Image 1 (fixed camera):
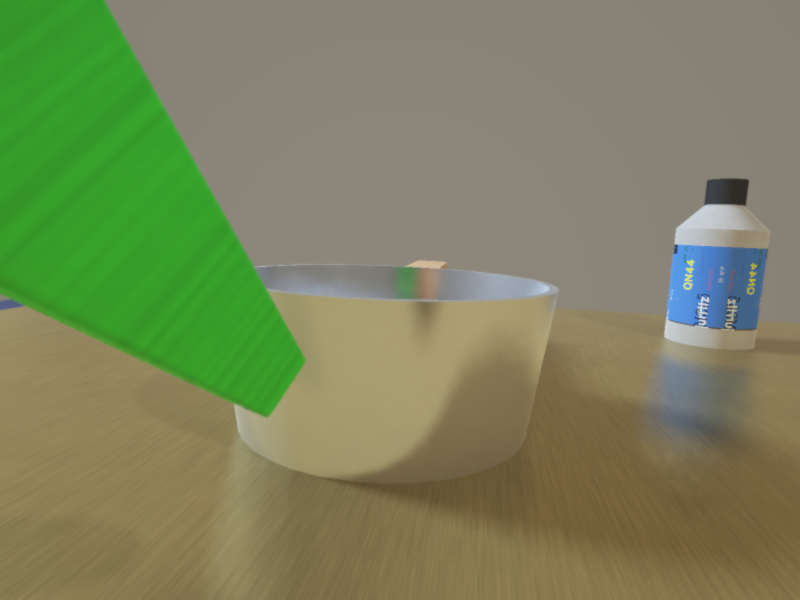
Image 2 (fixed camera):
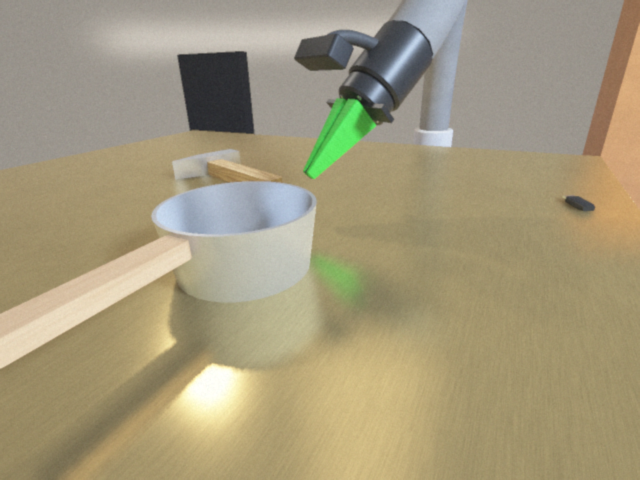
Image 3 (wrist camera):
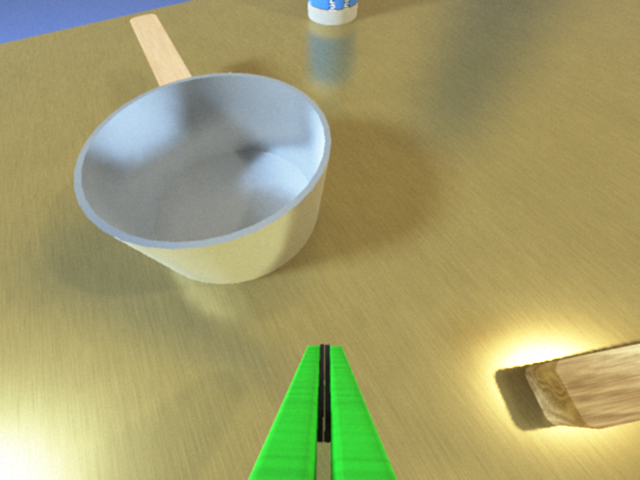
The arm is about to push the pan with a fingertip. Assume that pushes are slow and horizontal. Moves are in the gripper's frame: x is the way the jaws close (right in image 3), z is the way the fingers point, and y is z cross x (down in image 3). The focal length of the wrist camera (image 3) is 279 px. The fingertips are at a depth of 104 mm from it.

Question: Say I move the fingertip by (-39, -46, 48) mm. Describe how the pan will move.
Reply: It slides along with almost no turn.

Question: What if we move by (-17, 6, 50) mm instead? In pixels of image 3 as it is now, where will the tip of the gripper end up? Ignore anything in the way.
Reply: (294, 303)

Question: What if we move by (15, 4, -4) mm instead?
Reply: (365, 375)

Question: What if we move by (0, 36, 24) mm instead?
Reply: (324, 385)

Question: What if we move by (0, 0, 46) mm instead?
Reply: (325, 298)

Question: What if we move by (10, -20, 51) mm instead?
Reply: (345, 260)
